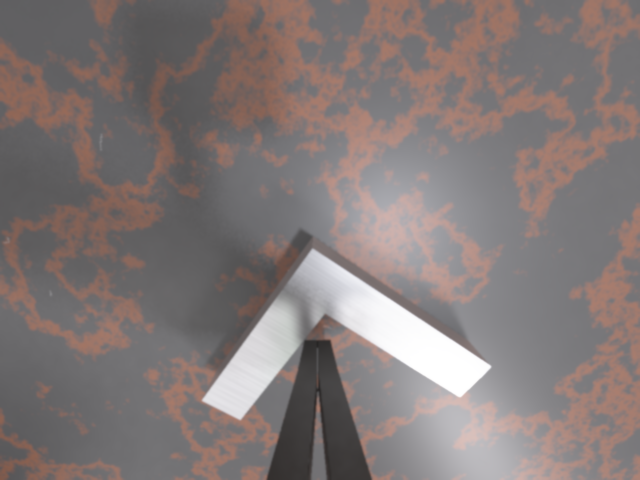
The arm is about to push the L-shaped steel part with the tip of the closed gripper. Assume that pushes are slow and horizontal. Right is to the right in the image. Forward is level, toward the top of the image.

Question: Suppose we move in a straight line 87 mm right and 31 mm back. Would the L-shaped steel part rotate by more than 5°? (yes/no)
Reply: no

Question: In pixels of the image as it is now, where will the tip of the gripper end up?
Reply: (480, 397)
